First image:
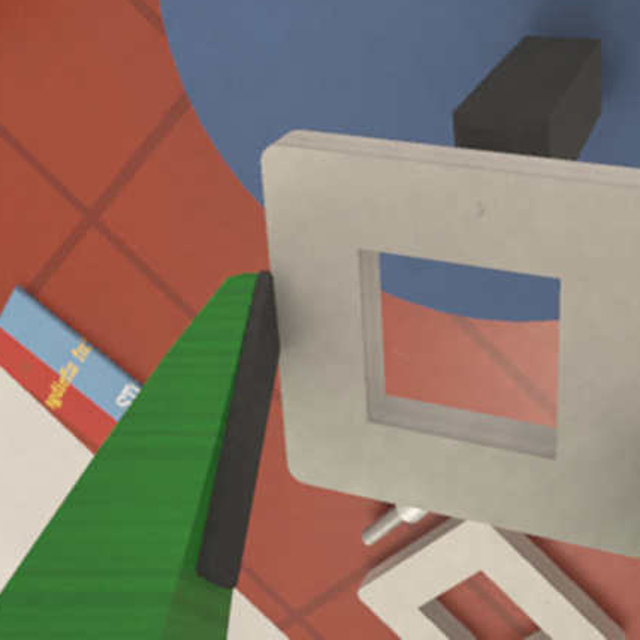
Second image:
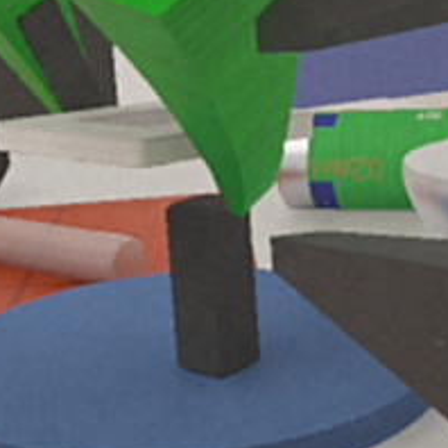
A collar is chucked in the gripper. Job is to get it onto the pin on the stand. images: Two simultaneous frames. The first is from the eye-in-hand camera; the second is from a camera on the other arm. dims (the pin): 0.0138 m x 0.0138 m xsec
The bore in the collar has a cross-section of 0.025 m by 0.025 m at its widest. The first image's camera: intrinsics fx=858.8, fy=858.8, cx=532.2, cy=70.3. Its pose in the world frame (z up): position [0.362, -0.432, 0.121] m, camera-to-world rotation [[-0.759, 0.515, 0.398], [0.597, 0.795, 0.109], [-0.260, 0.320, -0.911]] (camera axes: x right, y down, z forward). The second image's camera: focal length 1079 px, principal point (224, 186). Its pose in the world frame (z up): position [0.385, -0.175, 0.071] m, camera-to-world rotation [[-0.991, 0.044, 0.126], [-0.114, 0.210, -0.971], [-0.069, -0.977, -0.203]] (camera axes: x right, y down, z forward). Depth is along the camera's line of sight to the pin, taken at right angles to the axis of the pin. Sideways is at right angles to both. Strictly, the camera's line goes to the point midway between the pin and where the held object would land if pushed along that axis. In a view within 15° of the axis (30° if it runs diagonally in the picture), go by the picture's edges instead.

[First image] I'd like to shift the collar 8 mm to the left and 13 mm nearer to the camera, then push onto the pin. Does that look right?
Not yet. Tilt the collar's back end 2° further from the camera, pivoting on its leading end. Twist it 2° anticlockwise, as seen from its back end. Then make that move, and slide it straight on.
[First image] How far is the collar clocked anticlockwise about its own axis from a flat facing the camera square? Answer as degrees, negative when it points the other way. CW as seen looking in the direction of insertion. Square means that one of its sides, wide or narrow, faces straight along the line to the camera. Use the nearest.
26
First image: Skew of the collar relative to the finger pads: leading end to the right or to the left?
Right
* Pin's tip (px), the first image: (498, 165)
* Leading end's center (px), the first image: (472, 329)
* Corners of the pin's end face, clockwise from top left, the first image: (459, 126), (536, 131), (538, 204), (463, 197)
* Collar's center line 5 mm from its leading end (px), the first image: (459, 352)
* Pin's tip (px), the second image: (206, 199)
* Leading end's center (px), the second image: (153, 143)
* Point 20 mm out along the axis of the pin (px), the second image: (200, 111)
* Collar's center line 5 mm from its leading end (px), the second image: (152, 119)
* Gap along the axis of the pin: 16 mm
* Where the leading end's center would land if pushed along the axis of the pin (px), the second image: (159, 214)
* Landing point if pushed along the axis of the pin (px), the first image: (507, 264)
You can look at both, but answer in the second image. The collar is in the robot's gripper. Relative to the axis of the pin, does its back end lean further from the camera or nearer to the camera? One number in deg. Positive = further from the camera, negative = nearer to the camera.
1
